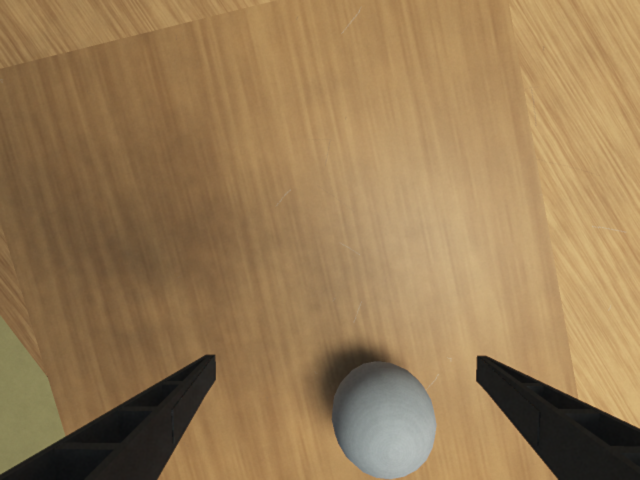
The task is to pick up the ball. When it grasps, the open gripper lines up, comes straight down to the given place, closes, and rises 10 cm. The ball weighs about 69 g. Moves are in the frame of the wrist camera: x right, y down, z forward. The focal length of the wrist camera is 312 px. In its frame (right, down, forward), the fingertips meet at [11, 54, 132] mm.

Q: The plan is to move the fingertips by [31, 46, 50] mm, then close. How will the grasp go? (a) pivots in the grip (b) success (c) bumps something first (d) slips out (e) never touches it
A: b

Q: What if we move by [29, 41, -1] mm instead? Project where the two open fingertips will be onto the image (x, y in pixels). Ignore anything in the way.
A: [283, 465] and [546, 467]

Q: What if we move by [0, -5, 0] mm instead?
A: [215, 354] and [476, 355]

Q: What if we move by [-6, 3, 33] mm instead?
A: [225, 347] and [434, 348]

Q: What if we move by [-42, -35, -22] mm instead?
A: [76, 292] and [386, 293]

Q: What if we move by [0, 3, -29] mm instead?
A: [186, 411] and [520, 413]

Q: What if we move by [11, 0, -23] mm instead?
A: [226, 393] and [541, 395]
